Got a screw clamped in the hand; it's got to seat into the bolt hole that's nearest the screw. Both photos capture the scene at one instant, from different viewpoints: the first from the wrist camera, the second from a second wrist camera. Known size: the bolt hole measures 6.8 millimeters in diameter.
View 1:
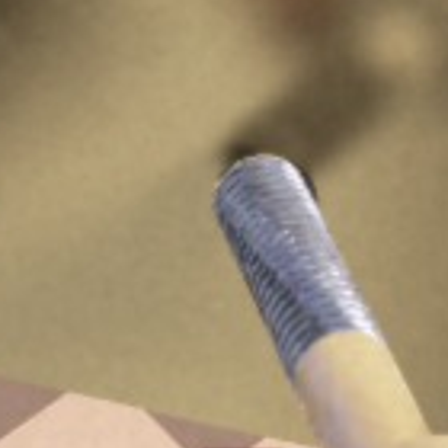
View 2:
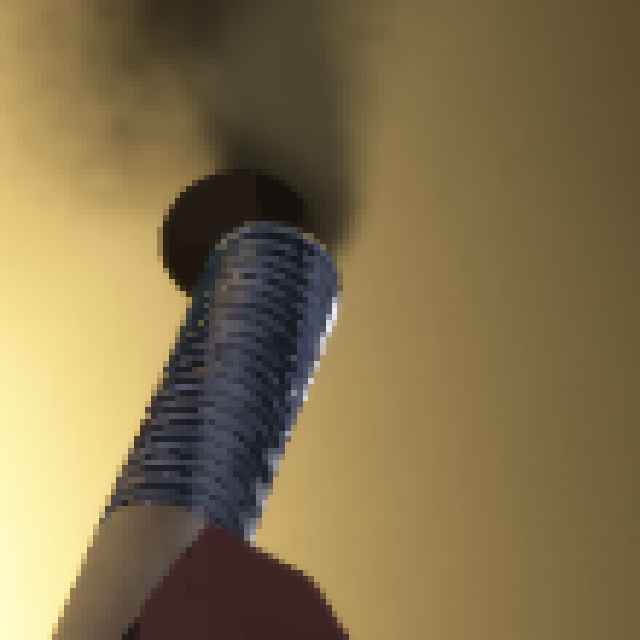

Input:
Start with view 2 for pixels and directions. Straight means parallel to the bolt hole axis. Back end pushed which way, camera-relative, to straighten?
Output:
Toward the camera.
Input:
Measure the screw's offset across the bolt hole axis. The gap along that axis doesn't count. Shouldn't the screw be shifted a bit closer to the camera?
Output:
Yes
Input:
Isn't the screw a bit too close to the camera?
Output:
No
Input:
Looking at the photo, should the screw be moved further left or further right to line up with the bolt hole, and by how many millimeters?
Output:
Further left, 1.5 mm
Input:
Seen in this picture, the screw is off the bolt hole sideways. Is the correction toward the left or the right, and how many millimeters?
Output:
Toward the left, 1.5 mm
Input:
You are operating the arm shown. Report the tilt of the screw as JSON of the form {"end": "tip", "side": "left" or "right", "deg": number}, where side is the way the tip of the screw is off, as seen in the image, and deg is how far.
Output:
{"end": "tip", "side": "right", "deg": 17}
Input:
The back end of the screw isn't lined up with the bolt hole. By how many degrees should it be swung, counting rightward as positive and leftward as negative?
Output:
+17°
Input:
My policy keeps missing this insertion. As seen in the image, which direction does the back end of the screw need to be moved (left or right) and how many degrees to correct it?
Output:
Right, 17 degrees
